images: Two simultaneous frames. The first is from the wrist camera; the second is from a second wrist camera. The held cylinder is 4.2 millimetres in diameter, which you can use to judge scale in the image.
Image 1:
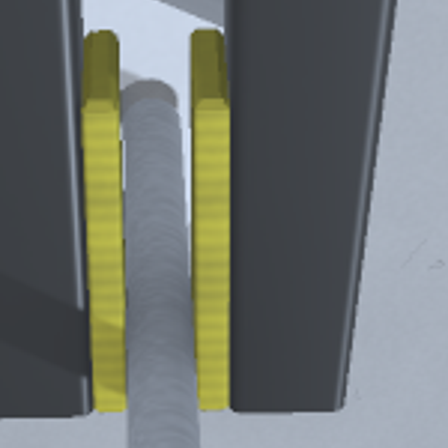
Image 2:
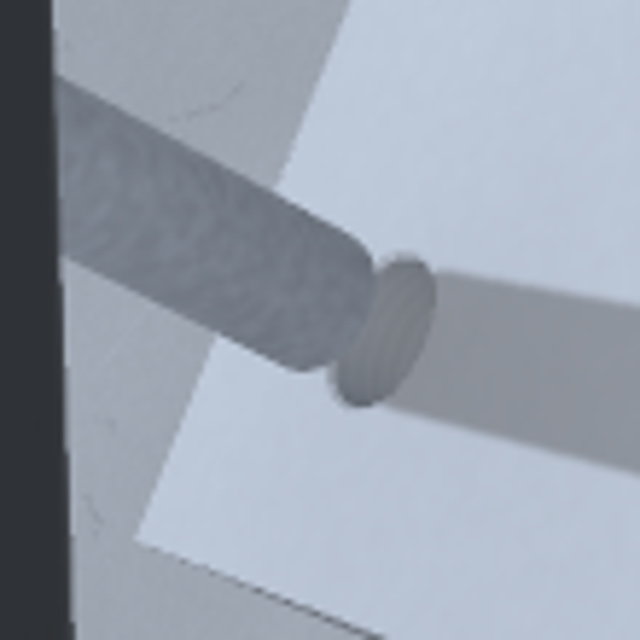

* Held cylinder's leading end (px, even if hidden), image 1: (151, 120)
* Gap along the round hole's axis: 1.8 mm
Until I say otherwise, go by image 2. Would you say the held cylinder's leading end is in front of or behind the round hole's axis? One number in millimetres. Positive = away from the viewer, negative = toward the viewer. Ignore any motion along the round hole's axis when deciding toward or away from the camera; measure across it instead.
0.0
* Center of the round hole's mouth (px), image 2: (379, 330)
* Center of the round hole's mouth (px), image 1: (146, 107)
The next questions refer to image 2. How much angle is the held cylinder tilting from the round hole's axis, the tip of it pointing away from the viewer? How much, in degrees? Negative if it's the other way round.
12.7
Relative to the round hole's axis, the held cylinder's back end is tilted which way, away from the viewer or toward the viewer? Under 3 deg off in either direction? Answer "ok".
Toward
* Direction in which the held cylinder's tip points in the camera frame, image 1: [-0.04, -0.57, 0.82]
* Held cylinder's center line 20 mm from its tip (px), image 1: (157, 267)
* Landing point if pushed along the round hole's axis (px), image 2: (378, 330)
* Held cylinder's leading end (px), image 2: (330, 307)
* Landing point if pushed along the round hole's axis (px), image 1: (146, 106)
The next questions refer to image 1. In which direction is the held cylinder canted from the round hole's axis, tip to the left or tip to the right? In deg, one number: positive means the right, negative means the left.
8.8
